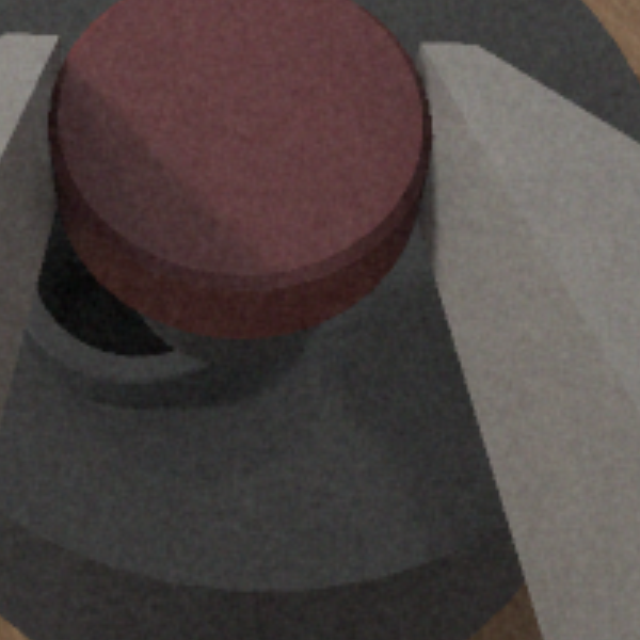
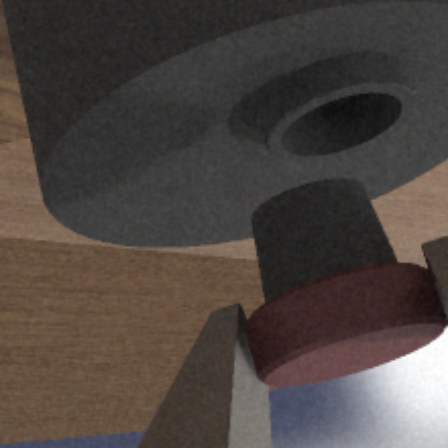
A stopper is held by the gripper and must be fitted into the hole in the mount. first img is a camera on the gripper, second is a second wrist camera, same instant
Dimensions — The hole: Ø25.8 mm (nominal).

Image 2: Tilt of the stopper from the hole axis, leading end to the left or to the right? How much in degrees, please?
0°
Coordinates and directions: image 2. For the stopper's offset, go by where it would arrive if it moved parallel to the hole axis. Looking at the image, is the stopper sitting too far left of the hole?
Yes
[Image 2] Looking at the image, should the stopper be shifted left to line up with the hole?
No
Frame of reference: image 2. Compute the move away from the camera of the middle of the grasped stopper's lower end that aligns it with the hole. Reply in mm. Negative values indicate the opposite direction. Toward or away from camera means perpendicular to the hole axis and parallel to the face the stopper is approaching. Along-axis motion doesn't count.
+10
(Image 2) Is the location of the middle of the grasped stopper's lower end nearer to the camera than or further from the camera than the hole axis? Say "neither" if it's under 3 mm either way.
nearer
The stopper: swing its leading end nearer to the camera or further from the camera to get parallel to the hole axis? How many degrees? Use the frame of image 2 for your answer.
0°
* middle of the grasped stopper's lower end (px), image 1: (232, 267)
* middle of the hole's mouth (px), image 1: (139, 256)
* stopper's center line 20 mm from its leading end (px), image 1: (237, 169)
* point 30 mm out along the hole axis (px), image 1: (132, 119)
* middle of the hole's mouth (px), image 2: (341, 126)
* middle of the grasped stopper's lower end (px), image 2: (307, 205)
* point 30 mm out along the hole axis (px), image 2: (386, 260)
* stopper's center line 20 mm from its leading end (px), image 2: (338, 303)
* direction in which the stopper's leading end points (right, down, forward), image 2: [-0.26, -0.90, 0.34]
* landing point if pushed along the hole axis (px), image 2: (282, 123)
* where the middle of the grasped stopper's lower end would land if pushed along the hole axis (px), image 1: (228, 340)
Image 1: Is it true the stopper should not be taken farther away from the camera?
No
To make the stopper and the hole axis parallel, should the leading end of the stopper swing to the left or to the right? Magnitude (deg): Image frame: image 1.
0°
